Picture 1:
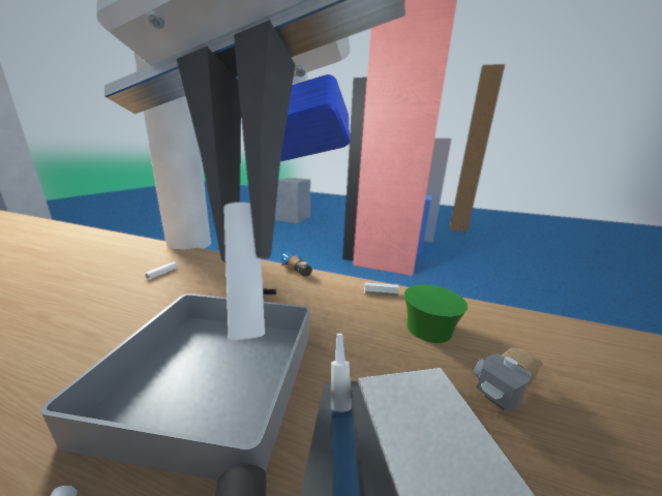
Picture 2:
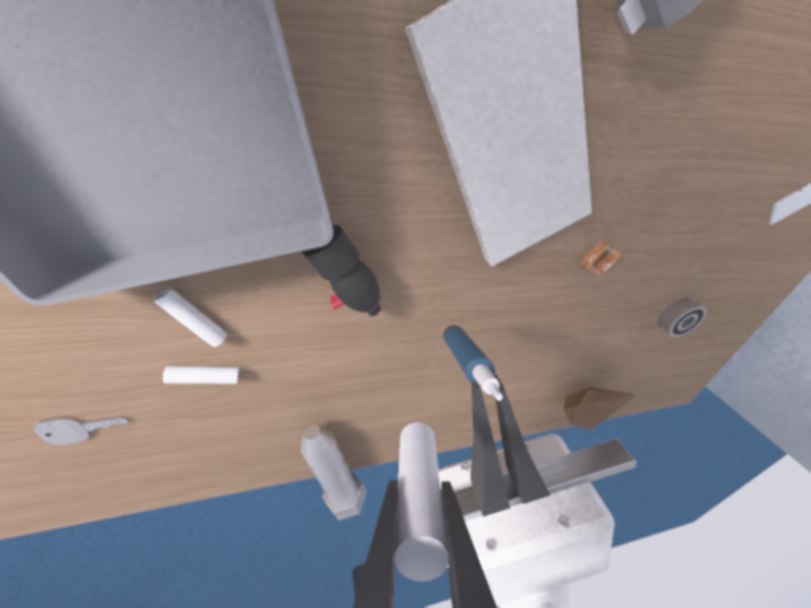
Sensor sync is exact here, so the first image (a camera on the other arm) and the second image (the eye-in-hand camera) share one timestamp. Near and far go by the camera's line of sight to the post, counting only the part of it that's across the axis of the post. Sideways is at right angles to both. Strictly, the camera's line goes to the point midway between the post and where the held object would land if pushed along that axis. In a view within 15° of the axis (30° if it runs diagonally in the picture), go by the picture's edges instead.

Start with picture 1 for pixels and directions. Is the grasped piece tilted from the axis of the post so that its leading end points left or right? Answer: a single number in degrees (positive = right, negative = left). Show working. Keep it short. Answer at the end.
Leading end at [246, 336]
30 mm back along its center line: [242, 242]
If it were straight, that would be at [249, 242]
The difference has a component of 6.3 px left
At about 3.14 px/mm, that's 6.3 / 3.14 = 2.0 mm
Its tail end leans asin(2.0 / 30) = 4° that way, so its leading end points right
=> 4
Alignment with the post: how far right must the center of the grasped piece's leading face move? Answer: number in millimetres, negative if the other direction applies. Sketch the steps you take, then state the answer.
Leading end at [246, 336], post at [339, 334]
Gap along the axis ≈ 0.5 mm
Pushed straight on, it lands at [246, 338]
Its miss has a component of 92.7 px left
Scale that way ≈ 3.16 px/mm
Offset = 92.7 / 3.16 = 29.3 mm
=> 29.3
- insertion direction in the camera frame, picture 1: [0.02, 0.99, -0.16]
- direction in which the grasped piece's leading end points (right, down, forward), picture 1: [0.09, 0.99, -0.14]
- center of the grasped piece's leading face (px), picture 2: [417, 437]
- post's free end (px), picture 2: [499, 397]
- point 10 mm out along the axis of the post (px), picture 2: [510, 412]
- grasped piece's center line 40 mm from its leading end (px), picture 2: [421, 550]
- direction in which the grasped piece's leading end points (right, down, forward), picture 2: [0.01, -0.20, 0.98]
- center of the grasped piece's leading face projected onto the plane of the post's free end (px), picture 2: [417, 436]
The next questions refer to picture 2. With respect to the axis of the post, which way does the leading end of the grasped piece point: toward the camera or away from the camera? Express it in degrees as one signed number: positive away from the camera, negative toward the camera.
-1
